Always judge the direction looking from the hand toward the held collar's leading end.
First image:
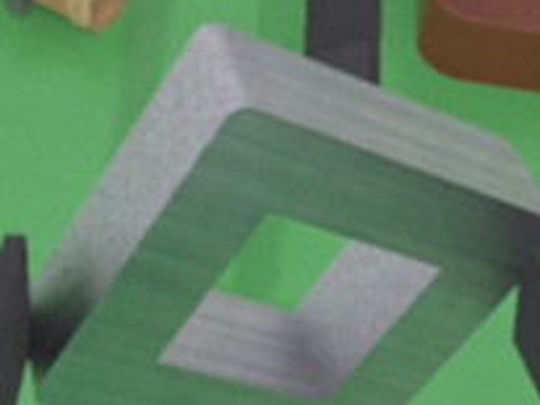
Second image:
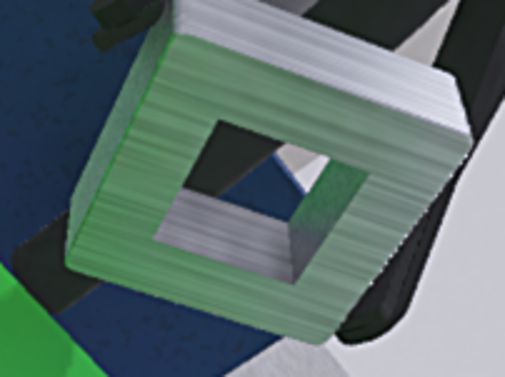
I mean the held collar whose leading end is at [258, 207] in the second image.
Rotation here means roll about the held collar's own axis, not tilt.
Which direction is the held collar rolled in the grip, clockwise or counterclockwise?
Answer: Clockwise

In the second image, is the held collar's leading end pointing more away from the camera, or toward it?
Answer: Toward
